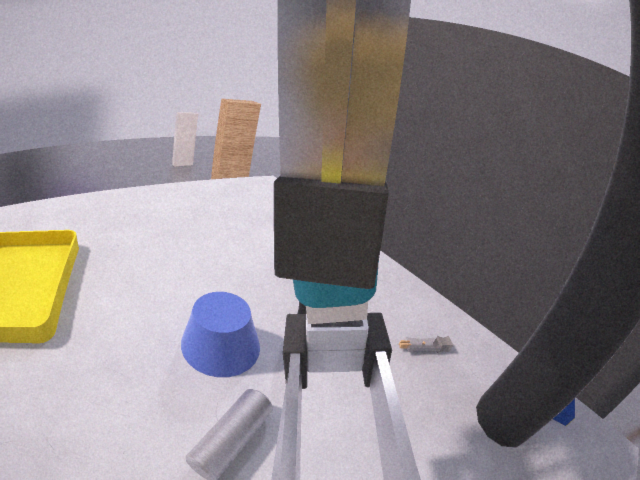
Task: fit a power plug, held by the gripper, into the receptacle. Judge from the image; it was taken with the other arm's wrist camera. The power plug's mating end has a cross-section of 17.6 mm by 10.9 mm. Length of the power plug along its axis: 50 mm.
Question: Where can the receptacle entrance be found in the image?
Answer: (336, 316)
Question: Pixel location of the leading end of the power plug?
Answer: (336, 309)
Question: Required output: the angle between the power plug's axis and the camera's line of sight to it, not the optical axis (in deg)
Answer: 41
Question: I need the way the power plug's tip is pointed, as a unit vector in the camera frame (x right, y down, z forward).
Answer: [0.05, 0.80, 0.59]
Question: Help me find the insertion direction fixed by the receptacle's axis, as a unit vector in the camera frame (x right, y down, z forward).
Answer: [-0.01, 0.88, 0.47]
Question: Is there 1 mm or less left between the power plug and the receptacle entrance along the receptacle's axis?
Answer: No
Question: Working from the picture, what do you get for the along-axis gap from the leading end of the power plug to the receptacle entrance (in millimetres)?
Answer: 12.4
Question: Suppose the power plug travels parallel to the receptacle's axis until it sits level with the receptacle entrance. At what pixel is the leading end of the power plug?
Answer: (334, 336)
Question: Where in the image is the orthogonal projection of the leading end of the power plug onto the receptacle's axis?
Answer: (337, 288)
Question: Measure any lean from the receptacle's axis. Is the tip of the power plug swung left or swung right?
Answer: It's swung right.
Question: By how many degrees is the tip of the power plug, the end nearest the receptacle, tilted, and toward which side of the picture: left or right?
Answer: 3° to the right
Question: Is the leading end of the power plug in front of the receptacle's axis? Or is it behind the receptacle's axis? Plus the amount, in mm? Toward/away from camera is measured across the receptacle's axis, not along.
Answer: 10.5 mm in front
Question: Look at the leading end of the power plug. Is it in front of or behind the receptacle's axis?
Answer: In front
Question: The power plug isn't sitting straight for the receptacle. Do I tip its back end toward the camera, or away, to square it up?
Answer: Away
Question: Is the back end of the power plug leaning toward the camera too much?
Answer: Yes
